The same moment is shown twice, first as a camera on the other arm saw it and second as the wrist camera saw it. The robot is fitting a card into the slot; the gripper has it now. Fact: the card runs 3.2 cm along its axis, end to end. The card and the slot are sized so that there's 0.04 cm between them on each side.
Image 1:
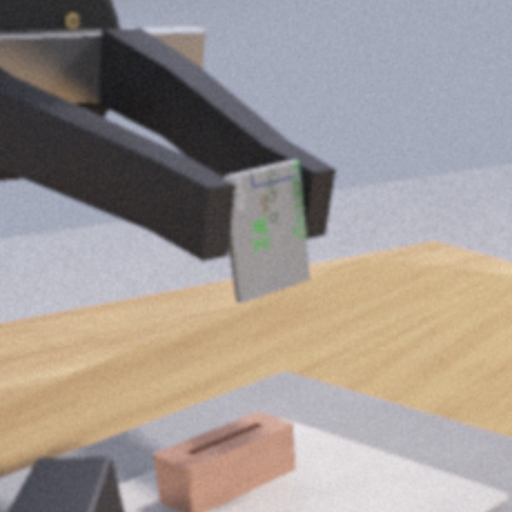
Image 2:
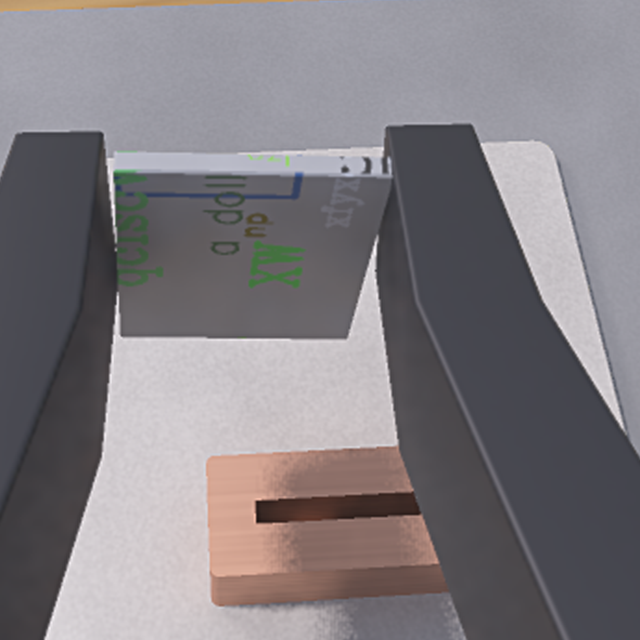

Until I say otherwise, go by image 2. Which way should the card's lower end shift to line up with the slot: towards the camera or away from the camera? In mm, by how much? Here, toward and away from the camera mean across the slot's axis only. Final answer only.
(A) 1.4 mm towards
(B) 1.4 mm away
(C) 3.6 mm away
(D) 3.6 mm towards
D
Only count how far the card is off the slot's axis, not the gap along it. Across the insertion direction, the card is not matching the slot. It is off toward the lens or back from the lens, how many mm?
Back from the lens, 3.6 mm.
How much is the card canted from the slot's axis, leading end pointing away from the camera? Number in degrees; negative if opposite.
-1
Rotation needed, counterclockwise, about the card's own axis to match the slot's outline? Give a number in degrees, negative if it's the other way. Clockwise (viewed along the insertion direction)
2
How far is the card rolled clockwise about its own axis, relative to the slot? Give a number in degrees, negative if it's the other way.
2
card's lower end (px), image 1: (274, 291)
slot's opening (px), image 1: (225, 438)
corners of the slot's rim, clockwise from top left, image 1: (185, 452), (256, 422), (263, 425), (192, 455)
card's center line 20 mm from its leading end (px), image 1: (265, 216)
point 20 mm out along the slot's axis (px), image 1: (218, 368)
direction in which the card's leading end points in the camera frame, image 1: [0.05, 0.92, 0.40]
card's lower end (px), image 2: (234, 330)
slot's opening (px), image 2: (352, 506)
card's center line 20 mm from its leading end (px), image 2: (245, 234)
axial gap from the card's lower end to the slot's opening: 38.5 mm
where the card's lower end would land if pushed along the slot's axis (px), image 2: (232, 460)
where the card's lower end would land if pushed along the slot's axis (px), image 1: (284, 426)
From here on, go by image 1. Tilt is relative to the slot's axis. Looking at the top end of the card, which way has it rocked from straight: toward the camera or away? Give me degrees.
Toward the camera, 2°
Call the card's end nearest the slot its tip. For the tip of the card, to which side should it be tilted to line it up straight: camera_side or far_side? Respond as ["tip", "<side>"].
["tip", "camera_side"]
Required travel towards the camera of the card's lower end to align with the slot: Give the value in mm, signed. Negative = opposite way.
4.5
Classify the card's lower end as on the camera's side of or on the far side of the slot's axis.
far side
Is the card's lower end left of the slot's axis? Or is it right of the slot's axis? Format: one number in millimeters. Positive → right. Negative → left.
15.9
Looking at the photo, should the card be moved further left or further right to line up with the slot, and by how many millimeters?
Further left, 15.9 mm
